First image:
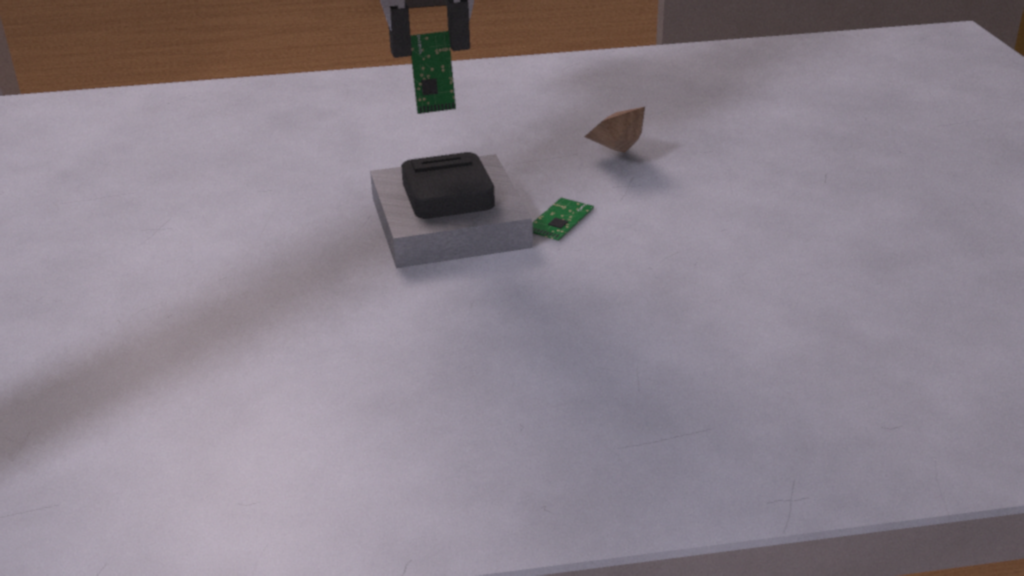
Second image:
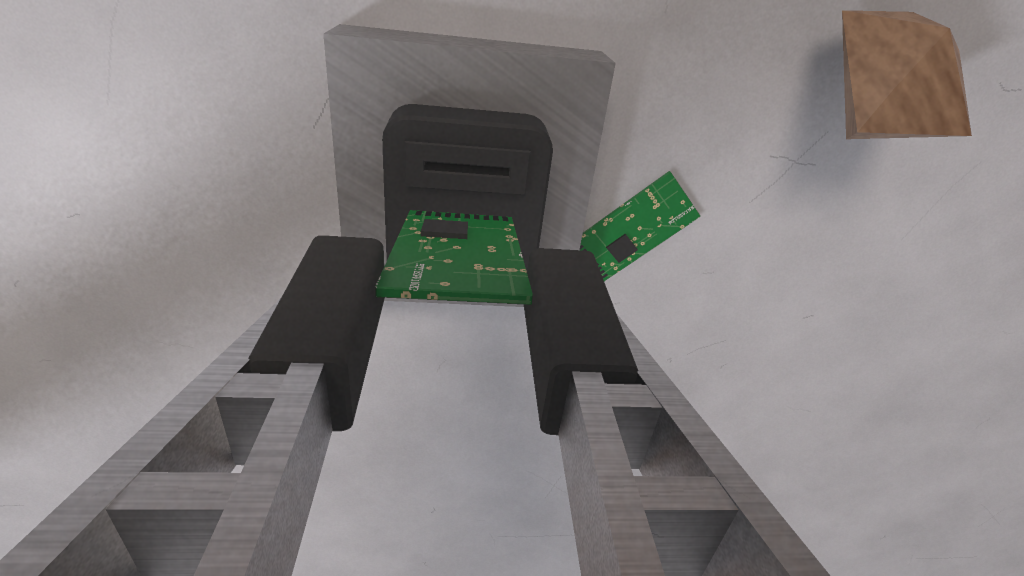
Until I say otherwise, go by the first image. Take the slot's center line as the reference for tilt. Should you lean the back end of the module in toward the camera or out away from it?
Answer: toward
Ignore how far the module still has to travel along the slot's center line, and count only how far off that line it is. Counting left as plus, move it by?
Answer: -1.1 mm
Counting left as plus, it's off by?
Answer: 1.1 mm
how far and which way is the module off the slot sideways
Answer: 1.1 mm left
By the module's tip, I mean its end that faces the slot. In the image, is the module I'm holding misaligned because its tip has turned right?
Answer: Yes
